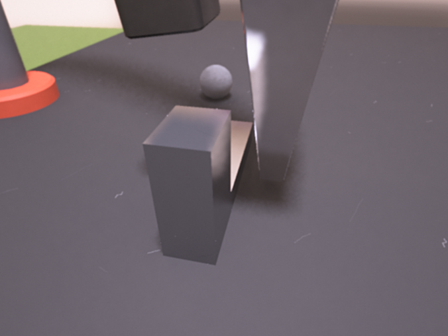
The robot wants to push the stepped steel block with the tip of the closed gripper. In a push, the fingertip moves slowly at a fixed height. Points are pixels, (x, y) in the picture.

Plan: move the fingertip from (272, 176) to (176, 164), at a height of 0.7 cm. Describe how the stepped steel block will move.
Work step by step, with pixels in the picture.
In the picture, it goes mostly left.
The center of mass is at (208, 173). Projected to the push's height, it's at (209, 196).
The push's line passes above the center of mass.
Pushing left, above the center of mass, turns it counterclockwise.
Answer: It slides, and turns counterclockwise by about 50° (seen from above).
